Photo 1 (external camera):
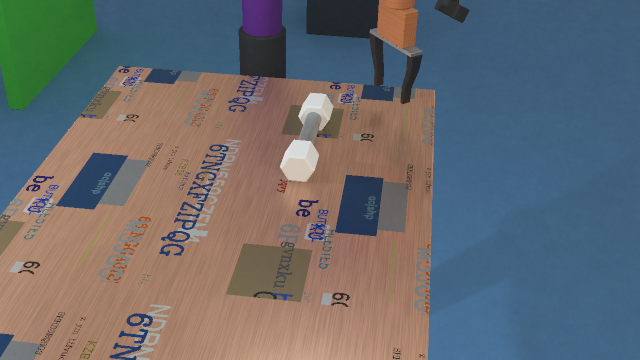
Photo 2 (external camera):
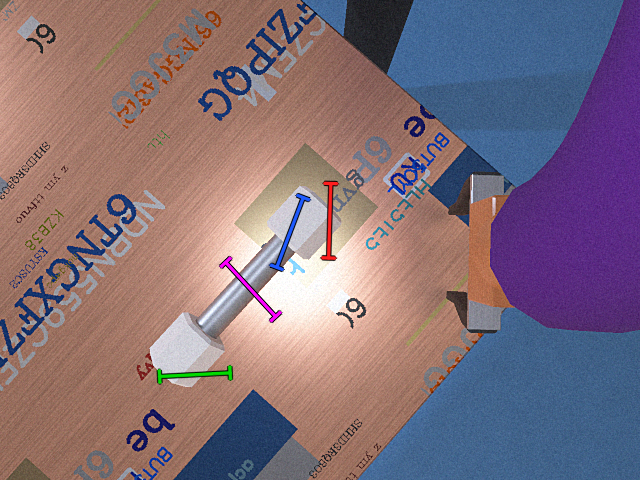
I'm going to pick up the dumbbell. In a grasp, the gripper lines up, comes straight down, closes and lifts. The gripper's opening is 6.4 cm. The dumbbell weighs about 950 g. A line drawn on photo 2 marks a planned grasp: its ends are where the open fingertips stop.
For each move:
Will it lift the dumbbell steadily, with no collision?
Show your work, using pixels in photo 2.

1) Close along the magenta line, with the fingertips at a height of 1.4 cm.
Open fingertips: (225, 262) and (275, 316)
Way in: clear.
The fingers overlap it by 1.9 cm from their tips.
Width at the pads: 2.4 cm
Once gripped, the pads press on it head-on.
Weight: about 950 g
Center of mass: (245, 286), 0.1 cm horizontally from the middle of where it's gripped
The pads can hold that.
Answer: Yes.
